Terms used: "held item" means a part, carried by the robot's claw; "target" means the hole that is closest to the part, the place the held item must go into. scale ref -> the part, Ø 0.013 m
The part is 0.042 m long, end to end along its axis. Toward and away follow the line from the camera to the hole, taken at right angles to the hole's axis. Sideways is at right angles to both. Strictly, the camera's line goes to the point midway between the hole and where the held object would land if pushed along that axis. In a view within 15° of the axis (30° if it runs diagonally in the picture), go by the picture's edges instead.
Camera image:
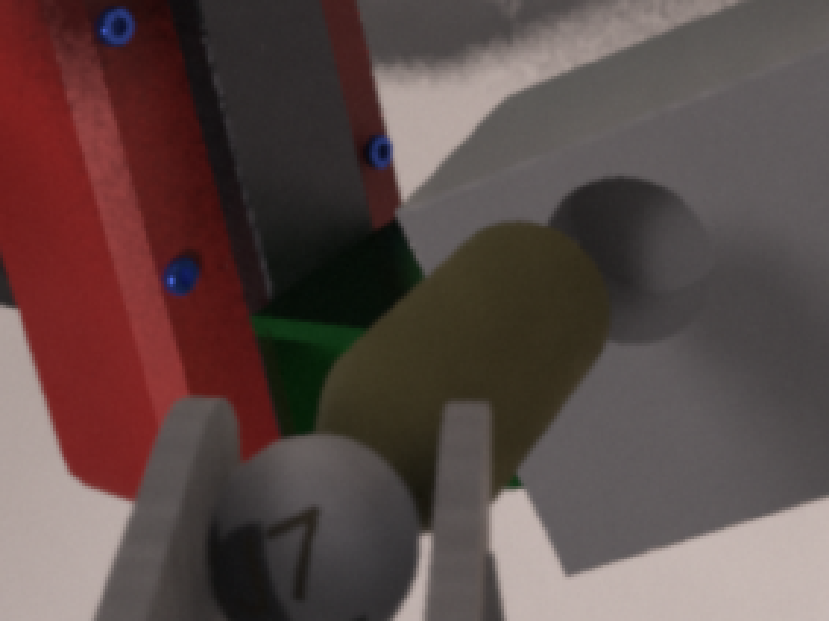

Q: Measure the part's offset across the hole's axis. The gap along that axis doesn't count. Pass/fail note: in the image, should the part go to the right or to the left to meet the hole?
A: To the right
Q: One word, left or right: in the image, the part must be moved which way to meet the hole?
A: right
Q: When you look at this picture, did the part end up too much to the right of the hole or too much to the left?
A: left
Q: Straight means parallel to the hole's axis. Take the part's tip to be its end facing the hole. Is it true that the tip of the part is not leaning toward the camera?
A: No
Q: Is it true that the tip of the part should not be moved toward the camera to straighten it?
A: Yes
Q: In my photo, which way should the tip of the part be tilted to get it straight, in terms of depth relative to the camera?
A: Away from the camera
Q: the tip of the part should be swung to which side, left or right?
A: left
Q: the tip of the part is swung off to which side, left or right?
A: right
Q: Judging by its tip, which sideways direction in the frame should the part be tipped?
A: Left
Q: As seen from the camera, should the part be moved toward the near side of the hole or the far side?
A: far
